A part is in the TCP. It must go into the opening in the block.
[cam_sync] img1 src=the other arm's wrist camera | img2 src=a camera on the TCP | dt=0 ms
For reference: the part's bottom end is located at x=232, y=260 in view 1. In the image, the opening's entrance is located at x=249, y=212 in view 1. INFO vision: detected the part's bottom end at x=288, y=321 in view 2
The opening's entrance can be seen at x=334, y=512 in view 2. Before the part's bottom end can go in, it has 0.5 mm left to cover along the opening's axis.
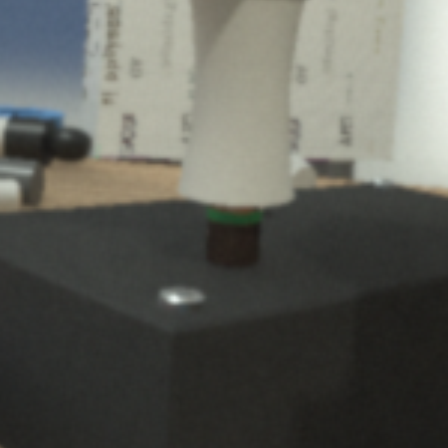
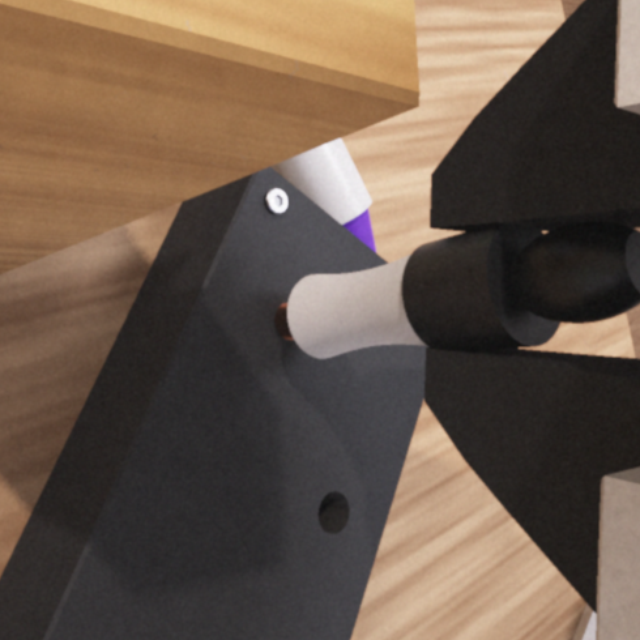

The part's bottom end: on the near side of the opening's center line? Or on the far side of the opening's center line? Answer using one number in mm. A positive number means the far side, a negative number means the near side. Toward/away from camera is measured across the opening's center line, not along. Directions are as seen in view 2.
-12.9

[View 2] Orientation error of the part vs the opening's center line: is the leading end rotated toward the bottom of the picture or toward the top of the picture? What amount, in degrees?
Down, 2°

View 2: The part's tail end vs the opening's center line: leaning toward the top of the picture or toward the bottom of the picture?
Up
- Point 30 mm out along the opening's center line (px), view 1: x=264, y=5
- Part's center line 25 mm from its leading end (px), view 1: x=244, y=45
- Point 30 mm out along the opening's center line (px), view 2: x=485, y=549
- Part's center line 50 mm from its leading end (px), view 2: x=577, y=273
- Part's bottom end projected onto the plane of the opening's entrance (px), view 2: x=286, y=321
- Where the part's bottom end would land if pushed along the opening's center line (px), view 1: x=231, y=264

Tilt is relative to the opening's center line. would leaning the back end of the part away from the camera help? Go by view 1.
yes

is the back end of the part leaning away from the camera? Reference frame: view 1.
no

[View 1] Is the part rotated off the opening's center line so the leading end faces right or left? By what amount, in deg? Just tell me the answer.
Right, 1°
